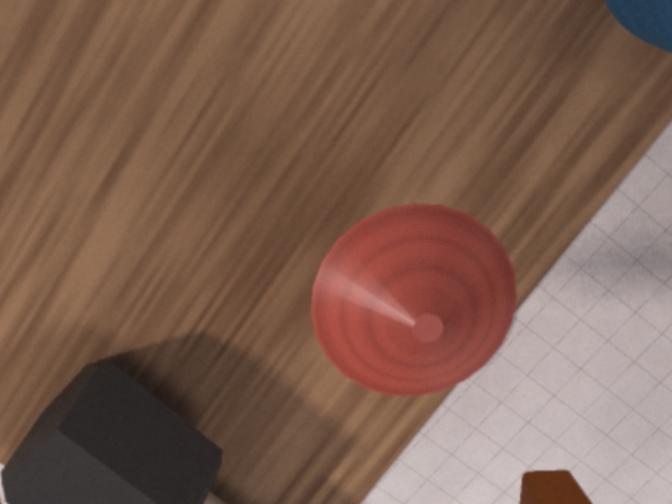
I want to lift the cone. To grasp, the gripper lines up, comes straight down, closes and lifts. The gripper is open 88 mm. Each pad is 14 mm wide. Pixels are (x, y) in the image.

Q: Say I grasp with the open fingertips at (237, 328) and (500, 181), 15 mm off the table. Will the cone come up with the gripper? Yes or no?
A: No
